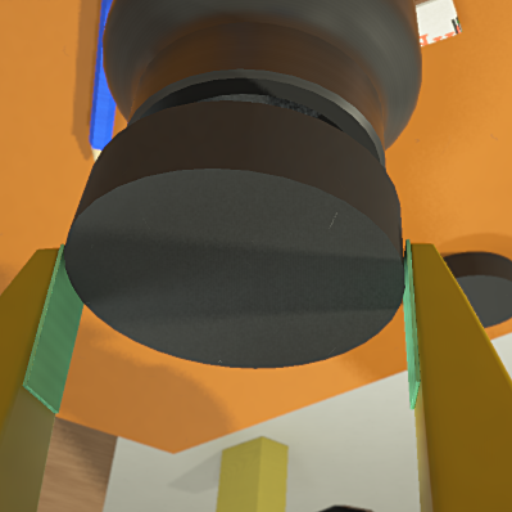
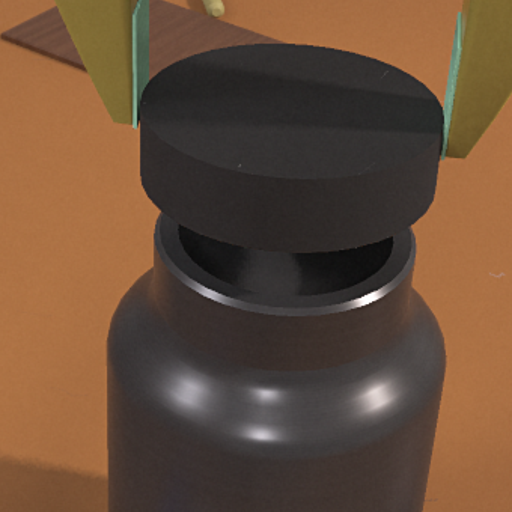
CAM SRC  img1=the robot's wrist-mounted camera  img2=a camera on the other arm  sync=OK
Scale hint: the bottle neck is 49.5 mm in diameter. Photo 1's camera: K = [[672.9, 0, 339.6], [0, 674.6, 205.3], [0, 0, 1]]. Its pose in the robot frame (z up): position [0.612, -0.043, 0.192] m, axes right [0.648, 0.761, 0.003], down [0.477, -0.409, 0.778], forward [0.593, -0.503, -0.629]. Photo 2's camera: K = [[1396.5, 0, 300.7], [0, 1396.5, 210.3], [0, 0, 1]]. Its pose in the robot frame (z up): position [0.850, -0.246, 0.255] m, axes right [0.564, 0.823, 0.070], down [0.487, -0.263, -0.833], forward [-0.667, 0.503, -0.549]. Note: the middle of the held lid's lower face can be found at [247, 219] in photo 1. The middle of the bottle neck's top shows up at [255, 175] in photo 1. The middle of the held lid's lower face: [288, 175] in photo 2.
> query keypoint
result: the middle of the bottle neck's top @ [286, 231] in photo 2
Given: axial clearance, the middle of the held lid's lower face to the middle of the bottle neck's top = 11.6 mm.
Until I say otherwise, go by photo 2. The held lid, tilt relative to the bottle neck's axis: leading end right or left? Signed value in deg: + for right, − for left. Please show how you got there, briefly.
Leading end at [288, 175]
10 mm back along its center line: [291, 126]
If it were straight, that would be at [292, 128]
The difference has a component of 0.7 px left
At about 5.53 px/mm, that's 0.7 / 5.53 = 0.1 mm
Its back end leans asin(0.1 / 10) = 1° that way, so its leading end points right
Answer: 1

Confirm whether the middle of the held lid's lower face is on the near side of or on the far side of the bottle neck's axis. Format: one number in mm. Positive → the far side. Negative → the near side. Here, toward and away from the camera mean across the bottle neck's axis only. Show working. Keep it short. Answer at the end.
Photo 2: leading end at [288, 175], bottle neck at [286, 231]
Photo 1: leading end at [247, 219], bottle neck at [255, 175]
Let g be the gap along the axis, d the offset away from photo 2's camera, and s the offset to the right in photo 2
s ≈ -0.4 mm
In photo 2 it looks 10.3 mm out along the axis: 0.83 g + 0.56 d = 10.3
In photo 1 it looks 8.0 mm out along the axis: 0.75 g - 0.64 d - 0.15 s = 8.0
Solving: g = 11.6 mm, d = 1.2 mm
Answer: 1.2

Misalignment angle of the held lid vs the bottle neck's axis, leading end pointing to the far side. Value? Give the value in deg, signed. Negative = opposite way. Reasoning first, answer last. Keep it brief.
If it were straight, the held lid would be seen about 58° from end-on
It's seen about 61° from end-on
Its back end leans 61 - 58 = 3° to the far side, so its leading end points to the near side
Answer: -3
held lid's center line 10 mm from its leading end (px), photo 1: [240, 265]
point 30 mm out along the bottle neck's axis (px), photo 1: [241, 314]
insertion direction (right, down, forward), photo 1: [0.00, -0.78, 0.63]
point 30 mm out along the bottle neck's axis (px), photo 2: [297, 90]
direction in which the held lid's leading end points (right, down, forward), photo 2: [-0.06, 0.86, 0.50]
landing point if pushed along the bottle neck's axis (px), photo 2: [284, 227]
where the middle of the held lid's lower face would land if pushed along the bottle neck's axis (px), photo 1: [252, 170]

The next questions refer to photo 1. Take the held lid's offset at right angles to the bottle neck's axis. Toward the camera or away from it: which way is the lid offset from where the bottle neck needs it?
Toward

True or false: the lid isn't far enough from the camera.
True

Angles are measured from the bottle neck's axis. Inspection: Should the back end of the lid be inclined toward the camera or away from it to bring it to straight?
The back end should be inclined 3° away from the camera.

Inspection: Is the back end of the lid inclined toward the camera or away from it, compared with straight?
The back end is inclined 3° toward the camera.
